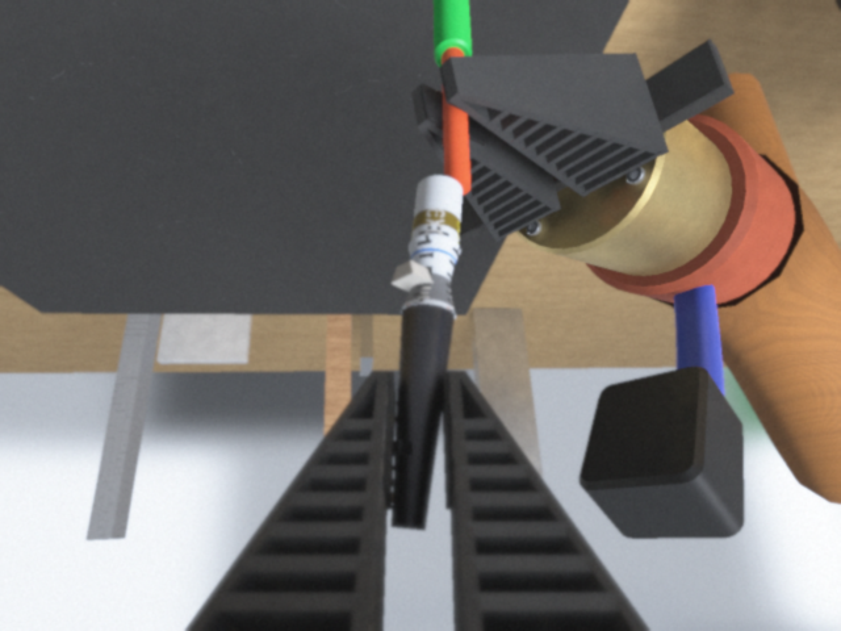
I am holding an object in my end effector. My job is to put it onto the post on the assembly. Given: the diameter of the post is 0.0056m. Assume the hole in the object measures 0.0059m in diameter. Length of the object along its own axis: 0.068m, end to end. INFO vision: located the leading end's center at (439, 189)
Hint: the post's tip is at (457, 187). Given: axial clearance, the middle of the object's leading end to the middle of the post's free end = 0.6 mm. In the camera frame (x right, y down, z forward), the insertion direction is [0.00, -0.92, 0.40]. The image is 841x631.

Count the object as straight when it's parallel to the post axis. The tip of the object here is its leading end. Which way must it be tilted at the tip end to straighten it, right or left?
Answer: left

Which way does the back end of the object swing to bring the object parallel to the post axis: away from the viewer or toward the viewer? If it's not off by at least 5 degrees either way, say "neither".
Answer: neither

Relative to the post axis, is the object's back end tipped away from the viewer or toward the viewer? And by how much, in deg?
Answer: toward, 1 degree

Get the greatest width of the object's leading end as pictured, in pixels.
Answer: 45 px

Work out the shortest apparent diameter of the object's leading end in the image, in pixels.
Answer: 28 px

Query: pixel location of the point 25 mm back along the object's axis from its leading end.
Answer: (430, 292)

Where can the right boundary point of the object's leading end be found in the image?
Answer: (462, 190)

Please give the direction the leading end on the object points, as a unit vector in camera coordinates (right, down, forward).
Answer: [0.09, -0.91, 0.40]

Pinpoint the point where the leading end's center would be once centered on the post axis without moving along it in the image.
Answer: (457, 190)

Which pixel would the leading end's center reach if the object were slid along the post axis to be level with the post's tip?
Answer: (439, 187)

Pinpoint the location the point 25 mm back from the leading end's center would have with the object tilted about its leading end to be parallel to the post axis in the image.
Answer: (442, 293)
